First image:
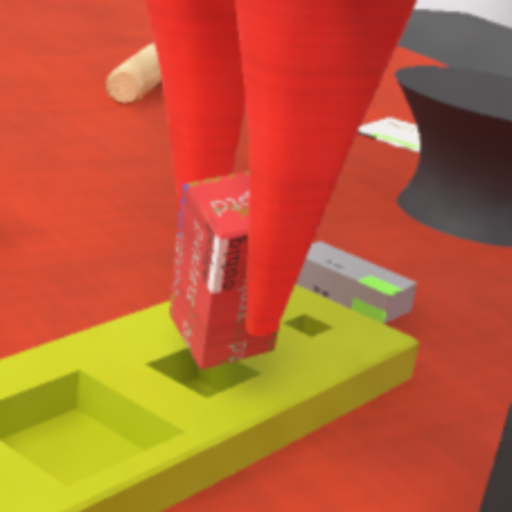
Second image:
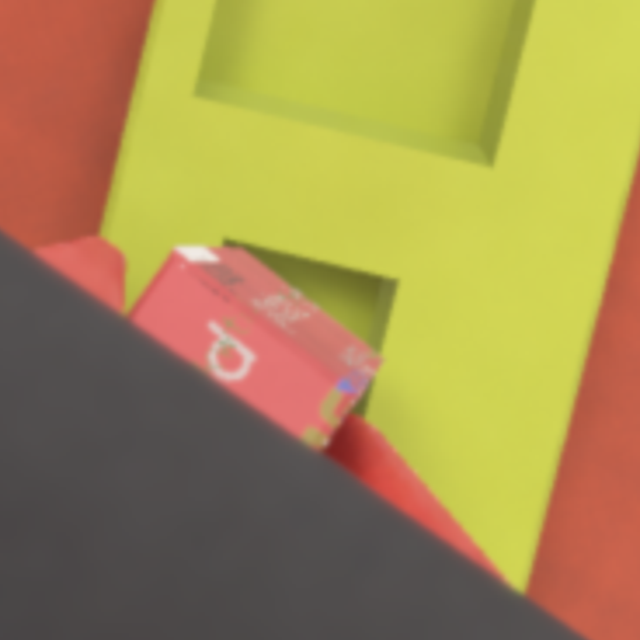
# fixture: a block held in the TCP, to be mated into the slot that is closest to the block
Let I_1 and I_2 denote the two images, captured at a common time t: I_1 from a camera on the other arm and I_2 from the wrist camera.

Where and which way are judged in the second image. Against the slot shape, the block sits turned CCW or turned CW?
CW
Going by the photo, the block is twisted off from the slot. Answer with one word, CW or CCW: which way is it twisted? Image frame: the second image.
CW
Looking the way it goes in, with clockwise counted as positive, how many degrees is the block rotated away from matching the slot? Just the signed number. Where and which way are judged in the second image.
+21.6
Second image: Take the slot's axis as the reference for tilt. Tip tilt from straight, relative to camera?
18.4° away from the camera.
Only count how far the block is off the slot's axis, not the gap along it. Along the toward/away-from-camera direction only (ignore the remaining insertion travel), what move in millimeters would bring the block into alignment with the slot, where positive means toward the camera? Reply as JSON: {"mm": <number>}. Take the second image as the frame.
{"mm": -0.9}
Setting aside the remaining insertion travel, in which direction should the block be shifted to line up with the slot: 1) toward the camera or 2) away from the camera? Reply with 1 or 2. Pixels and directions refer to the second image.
2
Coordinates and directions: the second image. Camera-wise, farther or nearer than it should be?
Nearer
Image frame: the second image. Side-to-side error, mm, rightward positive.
-3.4 mm
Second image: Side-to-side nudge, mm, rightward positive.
3.4 mm
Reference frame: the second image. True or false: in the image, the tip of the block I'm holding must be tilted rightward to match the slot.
False
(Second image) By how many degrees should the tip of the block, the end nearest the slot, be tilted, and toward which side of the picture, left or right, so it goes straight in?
7.2° to the left
